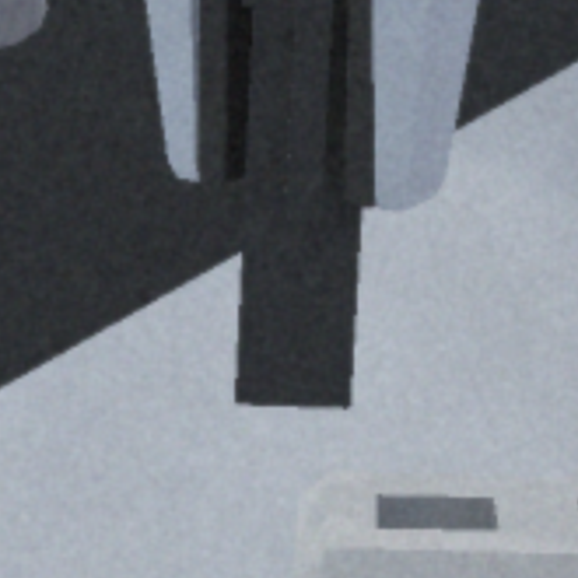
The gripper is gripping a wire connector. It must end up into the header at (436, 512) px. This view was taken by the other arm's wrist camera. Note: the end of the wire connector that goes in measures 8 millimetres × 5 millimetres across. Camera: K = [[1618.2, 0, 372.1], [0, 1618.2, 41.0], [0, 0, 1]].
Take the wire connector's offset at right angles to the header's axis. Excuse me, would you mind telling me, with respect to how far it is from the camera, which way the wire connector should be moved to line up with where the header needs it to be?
Nearer the camera
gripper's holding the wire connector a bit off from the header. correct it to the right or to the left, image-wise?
to the right
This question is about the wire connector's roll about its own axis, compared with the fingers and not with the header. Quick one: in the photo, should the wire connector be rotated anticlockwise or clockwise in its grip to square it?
It should be rotated clockwise in its grip.
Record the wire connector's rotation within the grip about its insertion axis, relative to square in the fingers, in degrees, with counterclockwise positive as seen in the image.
+30°
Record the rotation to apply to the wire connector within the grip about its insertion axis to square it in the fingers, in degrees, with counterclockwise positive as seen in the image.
-30°
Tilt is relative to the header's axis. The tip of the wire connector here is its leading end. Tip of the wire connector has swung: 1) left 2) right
1
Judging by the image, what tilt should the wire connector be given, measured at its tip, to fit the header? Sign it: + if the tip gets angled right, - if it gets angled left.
2°
